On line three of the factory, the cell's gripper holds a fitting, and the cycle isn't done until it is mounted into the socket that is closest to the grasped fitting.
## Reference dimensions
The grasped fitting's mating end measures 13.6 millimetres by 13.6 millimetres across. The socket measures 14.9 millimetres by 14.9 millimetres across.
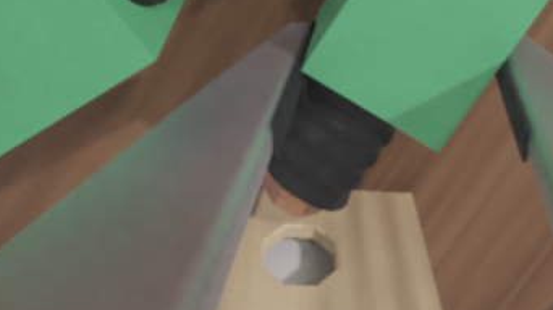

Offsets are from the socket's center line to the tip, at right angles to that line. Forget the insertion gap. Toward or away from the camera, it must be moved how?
Toward the camera
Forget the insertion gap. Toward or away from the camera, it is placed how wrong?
Too far away from the camera
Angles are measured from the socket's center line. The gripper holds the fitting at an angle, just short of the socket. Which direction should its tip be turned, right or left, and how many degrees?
Right, 23 degrees
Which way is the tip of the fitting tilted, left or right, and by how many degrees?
Left, 23 degrees
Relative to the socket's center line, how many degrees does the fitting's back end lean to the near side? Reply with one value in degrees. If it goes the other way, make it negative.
-3
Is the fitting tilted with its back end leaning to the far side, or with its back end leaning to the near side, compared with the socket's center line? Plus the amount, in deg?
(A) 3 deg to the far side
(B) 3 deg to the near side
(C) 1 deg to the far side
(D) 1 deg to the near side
A
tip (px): [290, 189]
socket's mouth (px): [300, 253]
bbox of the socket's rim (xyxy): [263, 225, 337, 284]
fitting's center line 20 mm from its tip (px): [344, 111]
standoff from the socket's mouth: 13.3 mm
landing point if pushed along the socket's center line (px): [280, 245]
